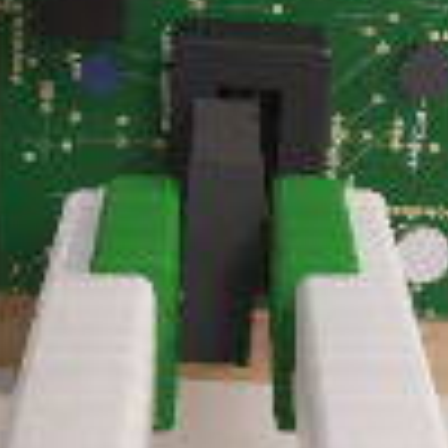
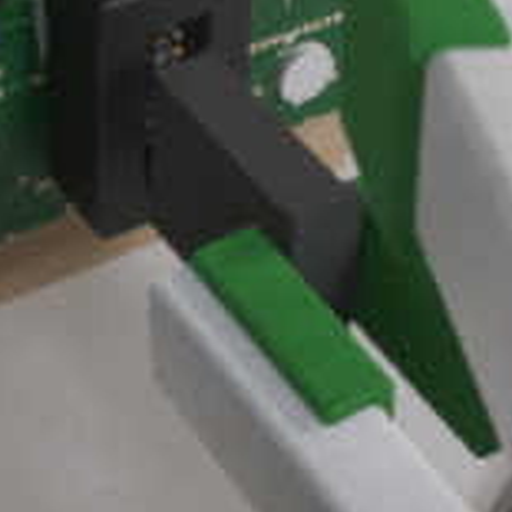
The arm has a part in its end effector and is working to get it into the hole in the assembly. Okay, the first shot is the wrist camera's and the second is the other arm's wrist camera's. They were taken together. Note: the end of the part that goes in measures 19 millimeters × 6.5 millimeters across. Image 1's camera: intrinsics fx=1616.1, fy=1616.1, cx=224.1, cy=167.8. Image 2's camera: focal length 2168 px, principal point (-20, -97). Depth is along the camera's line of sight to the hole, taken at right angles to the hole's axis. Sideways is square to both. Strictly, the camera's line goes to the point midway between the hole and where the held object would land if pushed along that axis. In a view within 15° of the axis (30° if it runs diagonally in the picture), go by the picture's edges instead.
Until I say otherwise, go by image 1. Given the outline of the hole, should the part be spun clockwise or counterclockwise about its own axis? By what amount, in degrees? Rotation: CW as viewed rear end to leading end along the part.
0 degrees
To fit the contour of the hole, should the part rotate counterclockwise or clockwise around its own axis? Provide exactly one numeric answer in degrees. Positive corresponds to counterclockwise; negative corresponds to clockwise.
0
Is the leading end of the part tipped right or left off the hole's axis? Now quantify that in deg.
0 degrees
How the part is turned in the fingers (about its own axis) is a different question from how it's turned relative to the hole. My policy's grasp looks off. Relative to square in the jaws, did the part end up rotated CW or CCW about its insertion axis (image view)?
CW
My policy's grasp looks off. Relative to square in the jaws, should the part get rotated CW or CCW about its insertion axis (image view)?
CCW
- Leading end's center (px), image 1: (220, 183)
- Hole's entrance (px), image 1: (243, 173)
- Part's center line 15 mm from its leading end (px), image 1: (220, 233)
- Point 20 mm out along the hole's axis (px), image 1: (245, 238)
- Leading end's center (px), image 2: (179, 137)
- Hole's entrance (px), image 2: (176, 103)
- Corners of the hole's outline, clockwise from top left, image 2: (146, 34), (211, 10), (205, 167), (143, 191)
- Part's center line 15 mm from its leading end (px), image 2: (266, 233)
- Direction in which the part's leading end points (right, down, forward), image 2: [-0.46, -0.50, 0.74]
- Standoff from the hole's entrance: 5 mm
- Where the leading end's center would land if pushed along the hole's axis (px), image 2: (154, 109)
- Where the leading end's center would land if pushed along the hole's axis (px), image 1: (220, 170)
